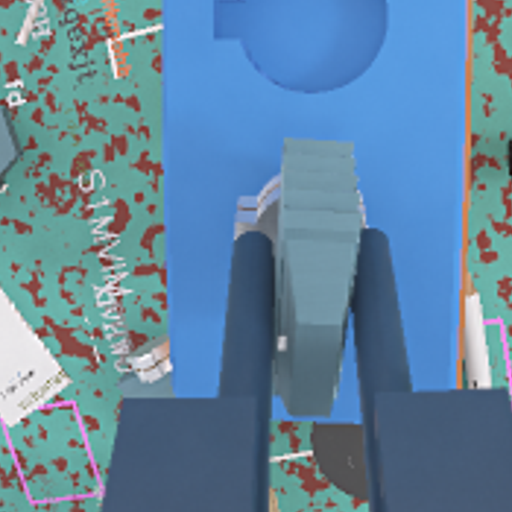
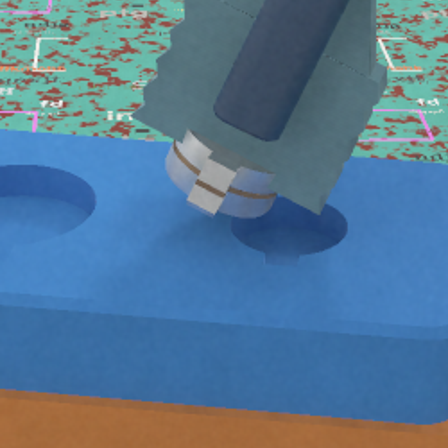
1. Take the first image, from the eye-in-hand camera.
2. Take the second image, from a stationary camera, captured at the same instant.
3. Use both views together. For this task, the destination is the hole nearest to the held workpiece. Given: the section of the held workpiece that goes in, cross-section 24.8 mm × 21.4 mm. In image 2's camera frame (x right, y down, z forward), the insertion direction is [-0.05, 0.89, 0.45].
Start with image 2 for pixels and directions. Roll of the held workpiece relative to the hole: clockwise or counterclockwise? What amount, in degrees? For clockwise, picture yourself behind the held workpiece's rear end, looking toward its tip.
clockwise, 6 deg

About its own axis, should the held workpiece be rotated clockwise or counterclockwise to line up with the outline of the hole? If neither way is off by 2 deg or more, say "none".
counterclockwise

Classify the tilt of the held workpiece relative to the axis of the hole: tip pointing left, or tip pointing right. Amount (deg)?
left, 24 deg

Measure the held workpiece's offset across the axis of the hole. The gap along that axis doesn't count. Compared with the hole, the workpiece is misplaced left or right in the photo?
Left

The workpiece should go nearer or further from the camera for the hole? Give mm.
Nearer, 2.3 mm.

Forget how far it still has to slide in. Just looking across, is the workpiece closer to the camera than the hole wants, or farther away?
farther away

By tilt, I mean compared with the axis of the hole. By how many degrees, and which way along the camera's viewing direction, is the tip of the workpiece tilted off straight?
5° toward the camera
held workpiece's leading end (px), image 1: (309, 211)
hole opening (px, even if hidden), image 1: (311, 272)
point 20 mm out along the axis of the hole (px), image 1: (298, 296)
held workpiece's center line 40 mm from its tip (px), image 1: (313, 344)
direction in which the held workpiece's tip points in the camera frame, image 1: [-0.05, -0.56, 0.83]
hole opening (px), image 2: (289, 225)
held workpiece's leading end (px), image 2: (216, 186)
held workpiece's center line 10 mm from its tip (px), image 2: (238, 141)
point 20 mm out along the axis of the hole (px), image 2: (292, 129)
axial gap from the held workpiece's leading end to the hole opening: 6.6 mm
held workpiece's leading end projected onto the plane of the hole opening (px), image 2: (216, 217)
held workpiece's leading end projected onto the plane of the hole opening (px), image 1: (313, 206)

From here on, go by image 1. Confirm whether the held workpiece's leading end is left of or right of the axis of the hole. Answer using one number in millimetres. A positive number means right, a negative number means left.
0.6
